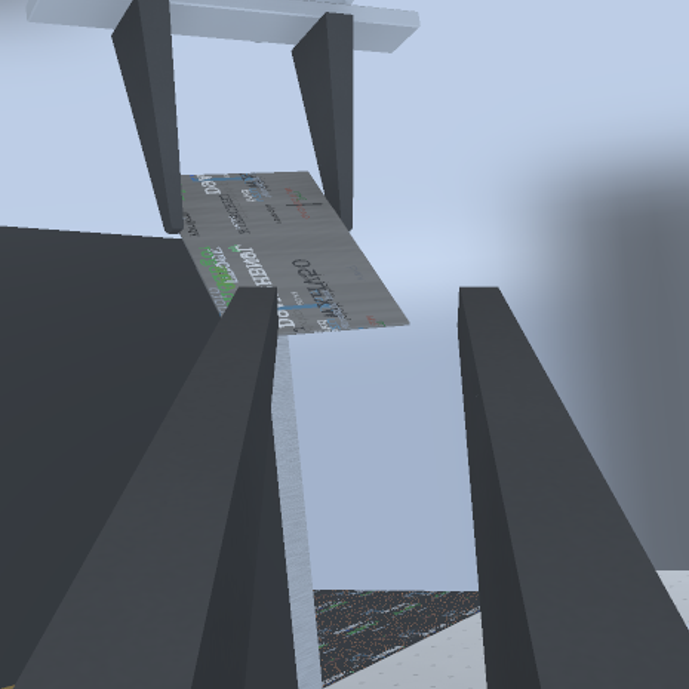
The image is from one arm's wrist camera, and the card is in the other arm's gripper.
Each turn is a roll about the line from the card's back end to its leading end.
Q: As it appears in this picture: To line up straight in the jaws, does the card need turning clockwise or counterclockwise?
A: Clockwise

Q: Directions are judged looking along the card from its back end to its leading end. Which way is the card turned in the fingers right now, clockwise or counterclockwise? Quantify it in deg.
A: Clockwise, 5°

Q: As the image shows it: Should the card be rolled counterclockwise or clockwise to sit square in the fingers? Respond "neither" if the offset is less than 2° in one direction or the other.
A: Clockwise
